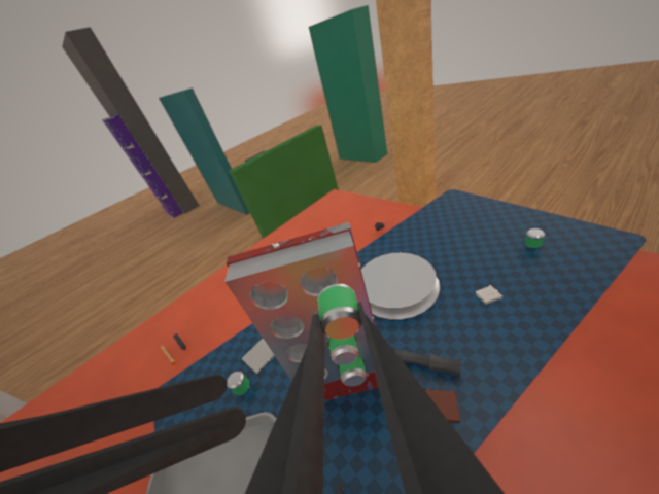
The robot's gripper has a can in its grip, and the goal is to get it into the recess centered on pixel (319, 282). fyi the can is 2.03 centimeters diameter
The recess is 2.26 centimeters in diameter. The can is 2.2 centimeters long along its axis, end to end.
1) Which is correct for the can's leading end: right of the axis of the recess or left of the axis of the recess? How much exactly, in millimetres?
right, 8.6 mm
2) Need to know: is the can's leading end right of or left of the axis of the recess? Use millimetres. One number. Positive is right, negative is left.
8.6
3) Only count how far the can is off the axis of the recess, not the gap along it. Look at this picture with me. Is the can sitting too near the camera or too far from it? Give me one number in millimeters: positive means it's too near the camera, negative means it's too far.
+10.9 mm
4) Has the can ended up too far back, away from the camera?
No
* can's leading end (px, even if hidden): (336, 295)
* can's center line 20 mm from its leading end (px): (341, 324)
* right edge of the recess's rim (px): (336, 279)
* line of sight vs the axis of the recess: 42.2 degrees
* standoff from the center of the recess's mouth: 24.6 mm
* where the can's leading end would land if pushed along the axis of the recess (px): (330, 267)
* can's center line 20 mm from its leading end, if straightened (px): (341, 324)
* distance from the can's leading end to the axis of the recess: 13.9 mm
